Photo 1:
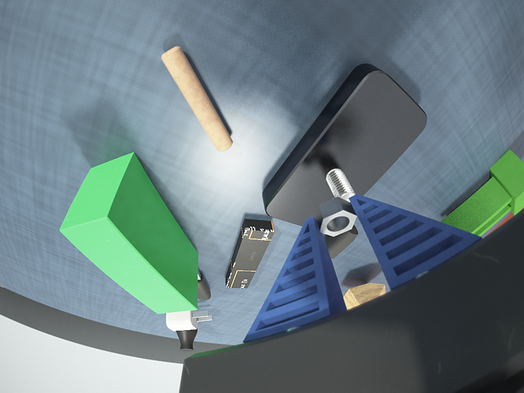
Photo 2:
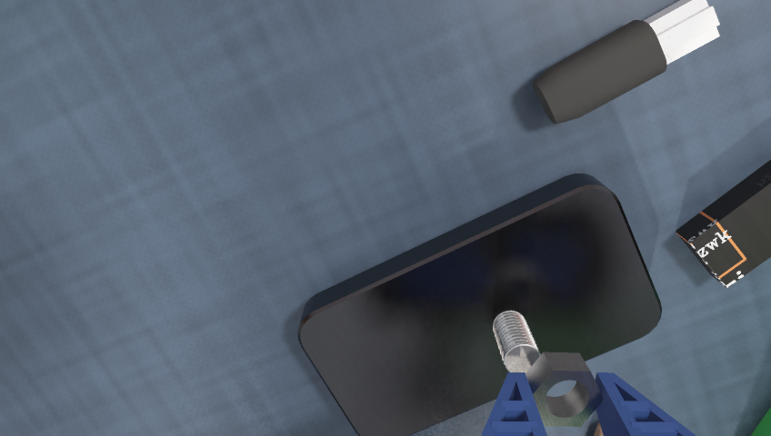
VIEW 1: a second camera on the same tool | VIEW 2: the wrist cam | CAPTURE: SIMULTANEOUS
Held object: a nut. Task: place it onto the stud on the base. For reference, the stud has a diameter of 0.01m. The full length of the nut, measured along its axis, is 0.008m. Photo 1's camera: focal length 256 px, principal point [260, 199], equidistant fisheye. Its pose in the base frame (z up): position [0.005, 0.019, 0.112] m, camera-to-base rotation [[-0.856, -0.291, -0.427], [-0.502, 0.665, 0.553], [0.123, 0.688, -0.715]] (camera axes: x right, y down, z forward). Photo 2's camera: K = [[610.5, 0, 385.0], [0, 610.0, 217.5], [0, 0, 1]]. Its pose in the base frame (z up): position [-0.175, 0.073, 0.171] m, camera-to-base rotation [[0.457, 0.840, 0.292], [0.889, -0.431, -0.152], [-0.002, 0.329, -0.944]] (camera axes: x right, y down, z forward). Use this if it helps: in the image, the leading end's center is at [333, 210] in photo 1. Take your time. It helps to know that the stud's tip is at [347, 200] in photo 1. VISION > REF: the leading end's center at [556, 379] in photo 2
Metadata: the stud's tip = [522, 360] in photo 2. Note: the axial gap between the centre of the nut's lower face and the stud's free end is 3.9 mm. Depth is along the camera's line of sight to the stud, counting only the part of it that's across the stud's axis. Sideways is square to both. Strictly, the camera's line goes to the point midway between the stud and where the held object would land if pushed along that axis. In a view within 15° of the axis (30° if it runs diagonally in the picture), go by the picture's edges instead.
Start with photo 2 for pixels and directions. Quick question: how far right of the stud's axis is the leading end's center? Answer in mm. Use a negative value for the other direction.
6.1
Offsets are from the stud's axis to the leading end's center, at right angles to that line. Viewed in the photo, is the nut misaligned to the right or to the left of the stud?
Right
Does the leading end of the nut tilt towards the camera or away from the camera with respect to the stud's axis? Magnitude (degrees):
1° towards
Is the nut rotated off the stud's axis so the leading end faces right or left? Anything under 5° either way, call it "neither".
neither
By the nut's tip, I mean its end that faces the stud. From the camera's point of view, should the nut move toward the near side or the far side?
Toward the near side.
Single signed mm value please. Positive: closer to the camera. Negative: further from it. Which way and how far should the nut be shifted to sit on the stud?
6.0
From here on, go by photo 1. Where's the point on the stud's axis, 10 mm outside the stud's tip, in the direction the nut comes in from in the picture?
[354, 215]
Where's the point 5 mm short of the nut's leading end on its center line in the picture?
[336, 218]
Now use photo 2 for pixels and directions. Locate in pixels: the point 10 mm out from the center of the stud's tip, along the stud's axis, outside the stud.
[531, 383]
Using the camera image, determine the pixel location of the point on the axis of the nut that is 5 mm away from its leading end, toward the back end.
[562, 390]
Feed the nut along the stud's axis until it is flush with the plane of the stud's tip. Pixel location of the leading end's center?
[552, 370]
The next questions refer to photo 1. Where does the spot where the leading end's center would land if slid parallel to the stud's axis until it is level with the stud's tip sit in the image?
[330, 204]
